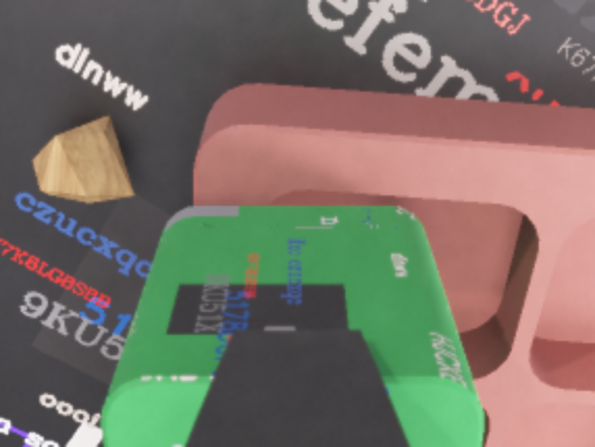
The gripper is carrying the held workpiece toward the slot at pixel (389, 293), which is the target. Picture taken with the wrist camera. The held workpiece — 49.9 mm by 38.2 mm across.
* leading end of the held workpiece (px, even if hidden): (294, 298)
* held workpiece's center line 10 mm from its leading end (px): (293, 321)
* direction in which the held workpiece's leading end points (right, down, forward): [0.00, -0.54, 0.84]
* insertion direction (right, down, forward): [0.04, -0.66, 0.75]
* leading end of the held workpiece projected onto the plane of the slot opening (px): (295, 284)

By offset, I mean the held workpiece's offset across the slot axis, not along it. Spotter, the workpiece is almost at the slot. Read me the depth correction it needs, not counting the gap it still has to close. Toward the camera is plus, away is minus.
-2.0 mm

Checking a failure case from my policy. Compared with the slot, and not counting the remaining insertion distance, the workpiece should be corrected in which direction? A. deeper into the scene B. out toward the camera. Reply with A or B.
A

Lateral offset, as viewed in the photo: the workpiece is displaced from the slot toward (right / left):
Left

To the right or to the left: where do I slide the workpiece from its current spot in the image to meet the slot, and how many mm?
To the right, 18.9 mm

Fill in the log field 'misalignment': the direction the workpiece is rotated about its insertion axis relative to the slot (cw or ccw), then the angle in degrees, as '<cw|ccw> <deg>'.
ccw 4

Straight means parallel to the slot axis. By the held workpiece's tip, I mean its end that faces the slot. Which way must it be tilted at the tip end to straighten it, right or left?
right

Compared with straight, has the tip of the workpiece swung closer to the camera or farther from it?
farther

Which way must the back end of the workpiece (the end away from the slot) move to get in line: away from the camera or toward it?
Away from the camera
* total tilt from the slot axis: 9 degrees
